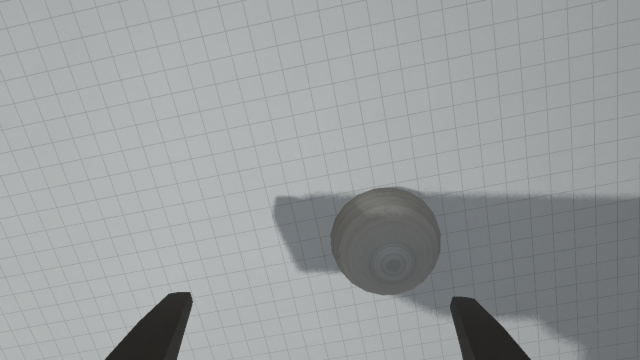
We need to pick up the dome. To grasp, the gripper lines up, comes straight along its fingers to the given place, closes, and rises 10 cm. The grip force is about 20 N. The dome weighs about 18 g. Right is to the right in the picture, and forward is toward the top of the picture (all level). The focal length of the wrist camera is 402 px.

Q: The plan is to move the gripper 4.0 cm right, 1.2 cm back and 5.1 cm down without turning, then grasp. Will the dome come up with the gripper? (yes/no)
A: yes

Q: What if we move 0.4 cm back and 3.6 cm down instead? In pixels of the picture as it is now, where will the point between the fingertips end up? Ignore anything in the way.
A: (321, 257)

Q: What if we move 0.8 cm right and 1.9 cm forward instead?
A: (349, 242)

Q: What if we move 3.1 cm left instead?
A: (219, 298)

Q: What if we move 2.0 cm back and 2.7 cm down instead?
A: (321, 305)

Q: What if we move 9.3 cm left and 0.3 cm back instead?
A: (23, 304)

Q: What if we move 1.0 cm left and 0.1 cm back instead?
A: (289, 300)
